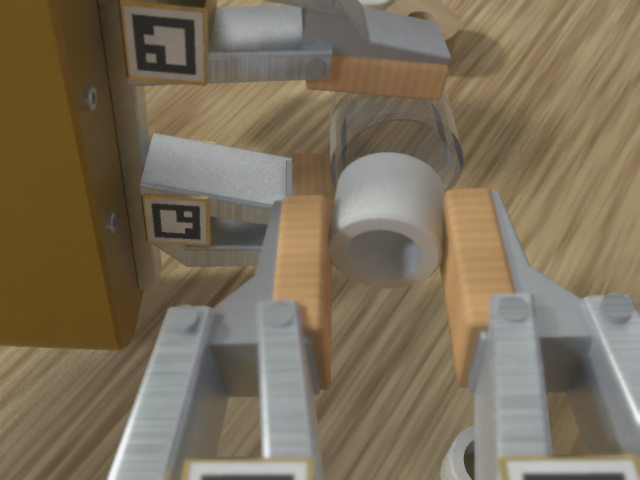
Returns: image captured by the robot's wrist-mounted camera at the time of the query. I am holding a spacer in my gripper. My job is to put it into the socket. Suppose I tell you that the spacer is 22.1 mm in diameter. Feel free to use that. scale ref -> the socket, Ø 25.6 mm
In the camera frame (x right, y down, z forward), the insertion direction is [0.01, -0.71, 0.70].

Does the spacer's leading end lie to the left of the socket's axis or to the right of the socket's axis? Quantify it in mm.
left, 2.0 mm
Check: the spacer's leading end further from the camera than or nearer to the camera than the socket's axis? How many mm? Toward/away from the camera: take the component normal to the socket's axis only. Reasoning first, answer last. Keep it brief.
Leading end at (389, 193), socket at (396, 168)
Gap along the axis ≈ 17.4 mm
Pushed straight in, it lands at (384, 143)
Its miss has a component of 27.1 px nearer to the camera
Scale that way ≈ 3.44 px/mm
Offset = 27.1 / 3.44 = 7.9 mm
Answer: nearer, 7.9 mm
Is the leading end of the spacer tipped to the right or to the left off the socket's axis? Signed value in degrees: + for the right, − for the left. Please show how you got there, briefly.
Leading end at (389, 193)
10 mm back along its center line: (386, 228)
If it were straight, that would be at (393, 226)
The difference has a component of 8.0 px to the left
At about 5.13 px/mm, that's 8.0 / 5.13 = 1.6 mm
Its tail end leans asin(1.6 / 10) = 9° that way, so its leading end points to the right
Answer: 9
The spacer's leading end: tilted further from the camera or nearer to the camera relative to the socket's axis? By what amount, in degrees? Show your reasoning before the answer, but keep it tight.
Leading end at (389, 193)
10 mm back along its center line: (386, 228)
If it were straight, that would be at (393, 226)
The difference has a component of 1.8 px further from the camera
At about 3.65 px/mm, that's 1.8 / 3.65 = 0.5 mm
Its tail end leans asin(0.5 / 10) = 3° that way, so its leading end points nearer to the camera
Answer: nearer, 3°
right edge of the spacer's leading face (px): (444, 191)
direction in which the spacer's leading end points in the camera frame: [0.15, -0.76, 0.63]
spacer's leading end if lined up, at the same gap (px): (402, 219)
